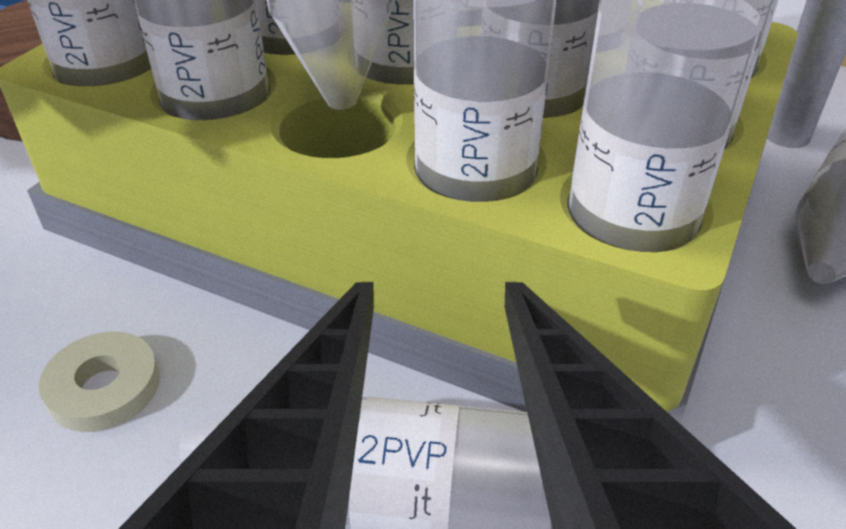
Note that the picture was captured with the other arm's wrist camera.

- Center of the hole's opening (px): x=336, y=120
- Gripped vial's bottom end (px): x=342, y=101
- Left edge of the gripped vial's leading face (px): x=327, y=102
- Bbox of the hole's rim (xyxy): [278, 90, 394, 153]
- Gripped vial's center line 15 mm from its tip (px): x=336, y=45
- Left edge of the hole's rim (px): x=278, y=124
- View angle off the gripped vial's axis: 60 degrees
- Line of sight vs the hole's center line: 58 degrees
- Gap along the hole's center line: 4.7 mm
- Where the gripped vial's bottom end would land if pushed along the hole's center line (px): x=343, y=118
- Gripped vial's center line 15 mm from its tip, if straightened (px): x=337, y=45

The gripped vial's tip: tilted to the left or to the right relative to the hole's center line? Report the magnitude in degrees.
1 degree right

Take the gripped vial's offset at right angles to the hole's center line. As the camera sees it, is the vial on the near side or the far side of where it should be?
the far side
